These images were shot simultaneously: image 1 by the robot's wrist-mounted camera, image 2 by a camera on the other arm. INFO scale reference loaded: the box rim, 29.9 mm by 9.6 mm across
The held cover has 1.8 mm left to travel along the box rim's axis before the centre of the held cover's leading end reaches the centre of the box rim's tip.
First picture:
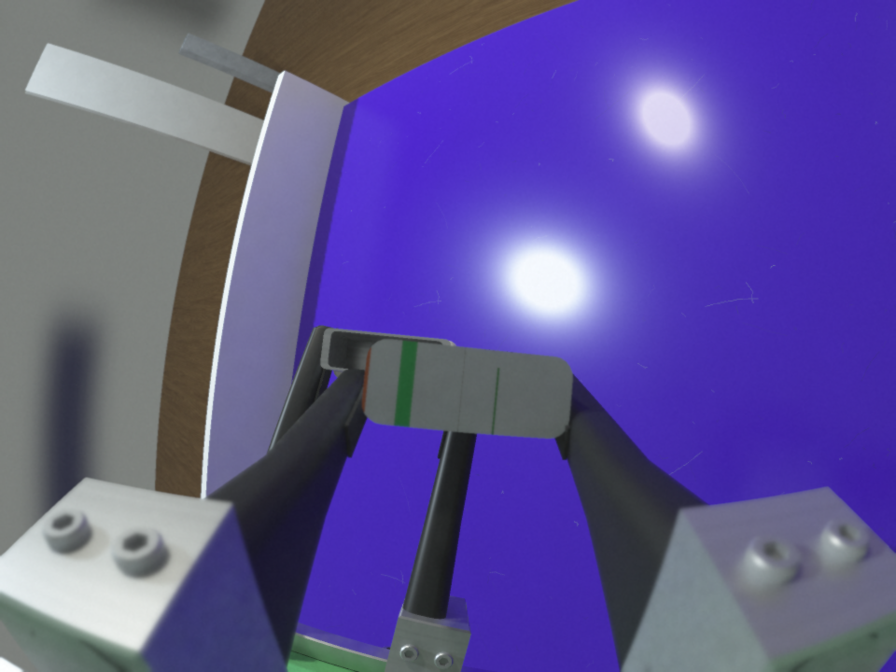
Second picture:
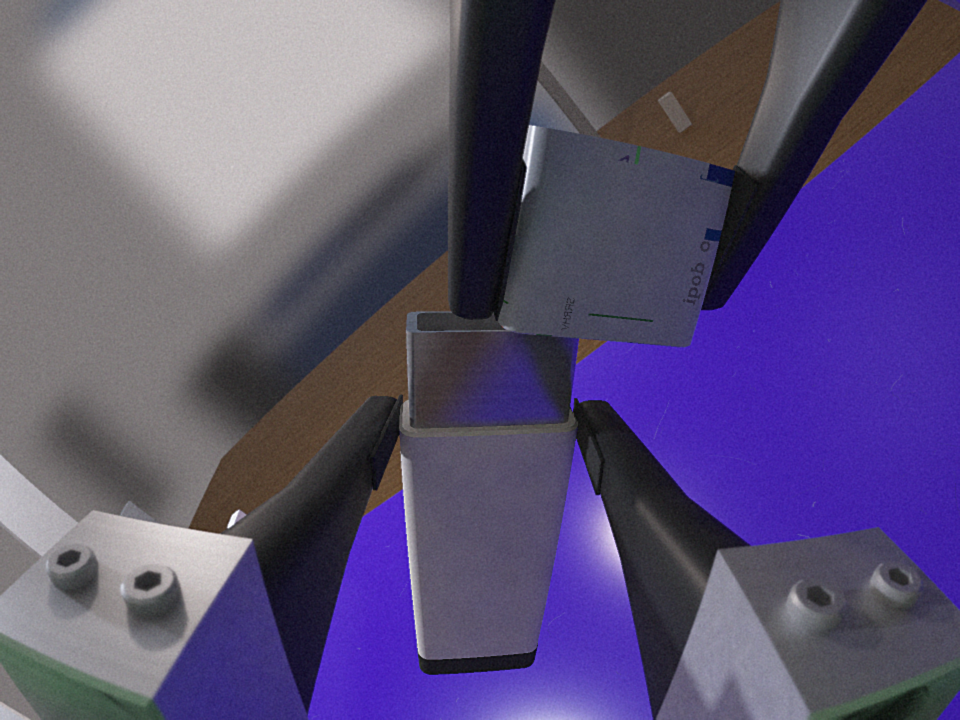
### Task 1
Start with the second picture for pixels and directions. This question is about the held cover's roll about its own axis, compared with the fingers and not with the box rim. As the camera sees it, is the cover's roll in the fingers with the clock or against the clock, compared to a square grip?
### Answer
with the clock

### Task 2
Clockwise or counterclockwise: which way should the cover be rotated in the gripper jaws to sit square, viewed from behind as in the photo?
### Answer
Counterclockwise

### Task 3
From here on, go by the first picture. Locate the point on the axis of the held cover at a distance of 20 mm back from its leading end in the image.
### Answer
(463, 390)

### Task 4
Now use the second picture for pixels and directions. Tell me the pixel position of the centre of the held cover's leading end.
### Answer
(593, 325)

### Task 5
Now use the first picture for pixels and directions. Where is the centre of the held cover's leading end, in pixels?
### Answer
(452, 390)

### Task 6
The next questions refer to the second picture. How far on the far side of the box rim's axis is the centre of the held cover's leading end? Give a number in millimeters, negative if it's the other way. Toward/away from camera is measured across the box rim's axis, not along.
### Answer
-2.3

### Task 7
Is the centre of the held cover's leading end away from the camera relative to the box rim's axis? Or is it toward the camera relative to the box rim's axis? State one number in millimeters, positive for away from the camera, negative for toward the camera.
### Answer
-2.3

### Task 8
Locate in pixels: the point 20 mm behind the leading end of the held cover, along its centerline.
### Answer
(618, 208)

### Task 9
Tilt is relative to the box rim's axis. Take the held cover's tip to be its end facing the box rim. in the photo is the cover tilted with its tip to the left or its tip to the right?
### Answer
left

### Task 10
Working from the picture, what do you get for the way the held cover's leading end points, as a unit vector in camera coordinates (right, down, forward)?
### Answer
[-0.13, 0.89, 0.43]

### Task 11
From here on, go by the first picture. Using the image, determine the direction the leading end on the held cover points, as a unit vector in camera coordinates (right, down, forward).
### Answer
[-0.08, 0.11, 0.99]

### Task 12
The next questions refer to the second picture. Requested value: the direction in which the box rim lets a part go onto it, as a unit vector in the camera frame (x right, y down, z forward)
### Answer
[-0.03, 0.90, 0.44]

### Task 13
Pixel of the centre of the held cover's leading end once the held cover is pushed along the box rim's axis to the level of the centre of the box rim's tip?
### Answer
(592, 334)

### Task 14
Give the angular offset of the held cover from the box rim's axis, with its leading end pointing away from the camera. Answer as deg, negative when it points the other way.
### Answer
-1

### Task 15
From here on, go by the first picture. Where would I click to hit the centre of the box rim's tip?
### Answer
(384, 354)

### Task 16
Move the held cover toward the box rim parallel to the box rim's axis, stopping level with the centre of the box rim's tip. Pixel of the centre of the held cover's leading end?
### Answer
(452, 390)

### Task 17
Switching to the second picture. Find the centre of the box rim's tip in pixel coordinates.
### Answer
(492, 320)

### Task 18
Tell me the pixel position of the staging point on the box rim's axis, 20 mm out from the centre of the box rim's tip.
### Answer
(497, 206)

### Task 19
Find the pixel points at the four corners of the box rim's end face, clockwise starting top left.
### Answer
(407, 311), (567, 310), (582, 330), (405, 332)

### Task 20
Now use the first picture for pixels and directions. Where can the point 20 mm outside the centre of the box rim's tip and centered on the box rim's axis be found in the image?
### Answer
(369, 345)

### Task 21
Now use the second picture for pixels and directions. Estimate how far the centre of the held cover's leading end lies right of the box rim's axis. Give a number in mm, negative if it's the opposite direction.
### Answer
17.4

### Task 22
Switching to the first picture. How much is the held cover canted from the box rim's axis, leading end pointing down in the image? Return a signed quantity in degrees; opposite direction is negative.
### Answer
-1

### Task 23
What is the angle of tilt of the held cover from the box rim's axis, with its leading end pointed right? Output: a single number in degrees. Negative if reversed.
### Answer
-6

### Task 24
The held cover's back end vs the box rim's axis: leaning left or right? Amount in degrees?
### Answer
6° right

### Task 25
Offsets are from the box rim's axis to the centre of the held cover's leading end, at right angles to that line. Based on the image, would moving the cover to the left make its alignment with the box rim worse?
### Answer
No

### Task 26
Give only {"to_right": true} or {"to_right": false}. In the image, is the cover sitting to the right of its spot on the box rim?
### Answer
{"to_right": true}
